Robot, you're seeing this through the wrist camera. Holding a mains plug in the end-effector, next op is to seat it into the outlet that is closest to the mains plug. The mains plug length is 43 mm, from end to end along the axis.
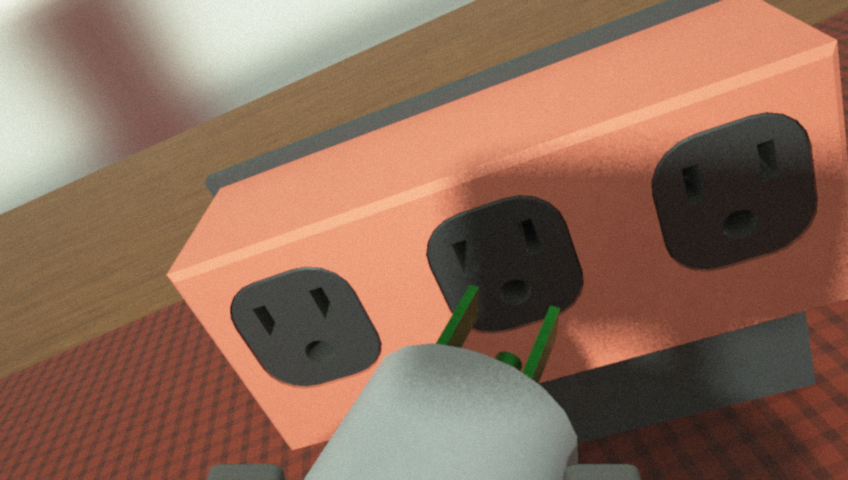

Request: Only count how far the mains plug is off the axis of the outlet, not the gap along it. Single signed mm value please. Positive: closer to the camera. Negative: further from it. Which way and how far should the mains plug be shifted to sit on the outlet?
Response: -3.4
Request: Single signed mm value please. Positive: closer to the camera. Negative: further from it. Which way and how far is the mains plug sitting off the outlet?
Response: 3.4
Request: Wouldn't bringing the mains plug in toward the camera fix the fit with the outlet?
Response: No
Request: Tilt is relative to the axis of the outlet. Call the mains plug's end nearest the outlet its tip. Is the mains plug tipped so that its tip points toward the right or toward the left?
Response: Its tip points toward the right.
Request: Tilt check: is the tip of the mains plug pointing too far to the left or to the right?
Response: right
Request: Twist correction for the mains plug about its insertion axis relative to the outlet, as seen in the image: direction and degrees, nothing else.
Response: counterclockwise 22°
